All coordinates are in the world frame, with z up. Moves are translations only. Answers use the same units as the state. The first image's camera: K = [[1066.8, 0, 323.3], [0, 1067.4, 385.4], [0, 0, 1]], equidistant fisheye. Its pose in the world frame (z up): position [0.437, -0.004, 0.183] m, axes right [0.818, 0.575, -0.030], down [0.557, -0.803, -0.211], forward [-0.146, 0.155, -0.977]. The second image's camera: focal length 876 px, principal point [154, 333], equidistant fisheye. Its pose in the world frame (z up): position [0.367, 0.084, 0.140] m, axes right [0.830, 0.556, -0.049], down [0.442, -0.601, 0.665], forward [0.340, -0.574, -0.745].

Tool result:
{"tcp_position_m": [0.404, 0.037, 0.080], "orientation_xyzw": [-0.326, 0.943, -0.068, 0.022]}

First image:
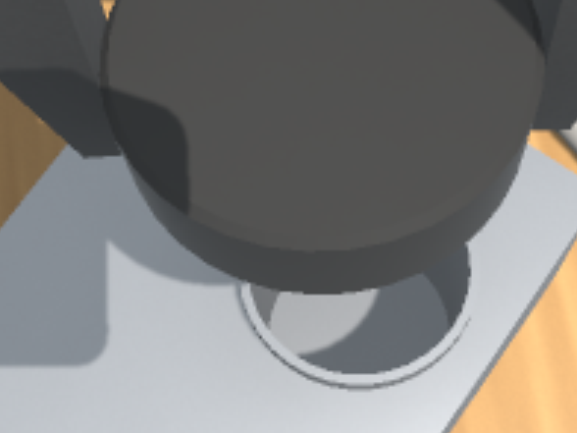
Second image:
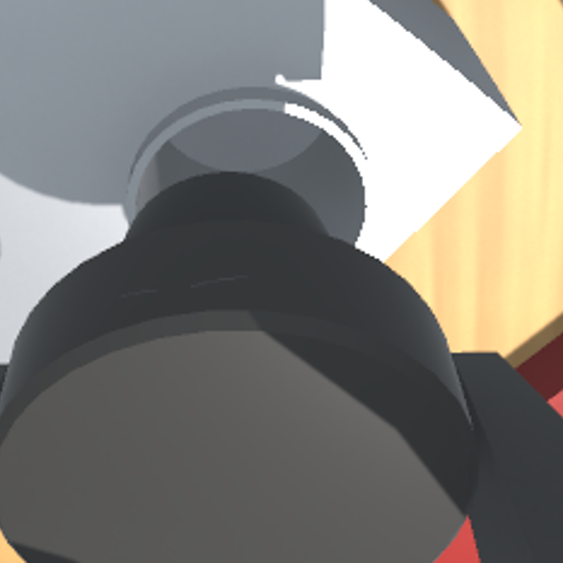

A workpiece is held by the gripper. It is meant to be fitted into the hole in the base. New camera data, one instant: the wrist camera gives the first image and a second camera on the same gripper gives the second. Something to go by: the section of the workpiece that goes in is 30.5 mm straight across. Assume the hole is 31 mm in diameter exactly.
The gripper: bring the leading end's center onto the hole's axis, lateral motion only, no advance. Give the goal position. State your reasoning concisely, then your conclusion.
Now at [0.404, 0.037, 0.080]
Move by [0.005, -0.001, 0.000]
x: 0.404 + 0.005 = 0.409
y: 0.037 - 0.001 = 0.036
z: 0.080 + 0.000 = 0.080
Answer: [0.409, 0.036, 0.080]
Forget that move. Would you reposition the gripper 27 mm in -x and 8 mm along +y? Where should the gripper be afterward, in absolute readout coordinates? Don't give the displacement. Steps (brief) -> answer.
Now at [0.404, 0.037, 0.080]
Move by [-0.027, 0.008, 0.000]
x: 0.404 - 0.027 = 0.377
y: 0.037 + 0.008 = 0.045
z: 0.080 + 0.000 = 0.080
Answer: [0.377, 0.045, 0.080]
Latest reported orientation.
[-0.326, 0.943, -0.068, 0.022]
